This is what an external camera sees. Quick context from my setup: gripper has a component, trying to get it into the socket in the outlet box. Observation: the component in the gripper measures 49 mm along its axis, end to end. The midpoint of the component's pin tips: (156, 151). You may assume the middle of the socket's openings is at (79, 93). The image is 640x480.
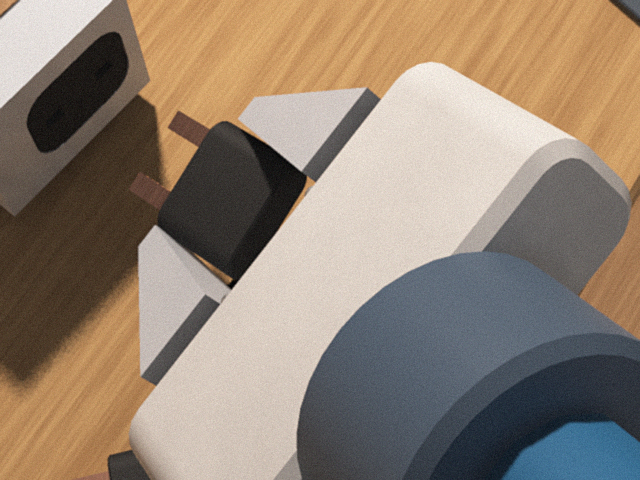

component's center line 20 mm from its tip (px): (200, 179)
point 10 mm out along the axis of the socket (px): (102, 111)
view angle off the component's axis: 51°

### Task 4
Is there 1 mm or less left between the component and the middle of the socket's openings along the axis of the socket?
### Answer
no
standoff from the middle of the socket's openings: 32.8 mm
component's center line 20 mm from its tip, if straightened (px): (204, 189)
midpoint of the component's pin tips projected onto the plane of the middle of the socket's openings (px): (79, 91)

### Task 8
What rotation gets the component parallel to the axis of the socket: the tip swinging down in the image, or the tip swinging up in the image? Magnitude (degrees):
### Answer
4° up

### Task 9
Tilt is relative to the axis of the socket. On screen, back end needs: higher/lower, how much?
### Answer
Lower, 4°

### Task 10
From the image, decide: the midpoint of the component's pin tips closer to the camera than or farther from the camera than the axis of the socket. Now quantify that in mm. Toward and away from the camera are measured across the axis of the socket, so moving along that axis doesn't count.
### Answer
0.9 mm closer

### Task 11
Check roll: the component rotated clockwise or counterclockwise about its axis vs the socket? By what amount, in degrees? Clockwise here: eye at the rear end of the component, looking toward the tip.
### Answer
19° counterclockwise

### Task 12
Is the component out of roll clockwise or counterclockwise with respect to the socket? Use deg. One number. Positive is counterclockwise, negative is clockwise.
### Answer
19

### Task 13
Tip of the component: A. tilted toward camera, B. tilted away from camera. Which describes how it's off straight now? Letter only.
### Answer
B

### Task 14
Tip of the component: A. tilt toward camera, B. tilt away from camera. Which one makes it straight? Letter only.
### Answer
A
